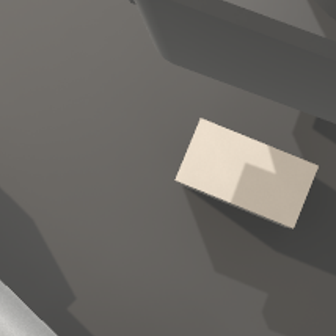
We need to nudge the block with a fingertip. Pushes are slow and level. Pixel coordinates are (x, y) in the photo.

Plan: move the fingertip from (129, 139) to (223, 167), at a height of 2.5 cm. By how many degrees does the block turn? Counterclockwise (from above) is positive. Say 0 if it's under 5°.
0

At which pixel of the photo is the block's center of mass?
(245, 176)
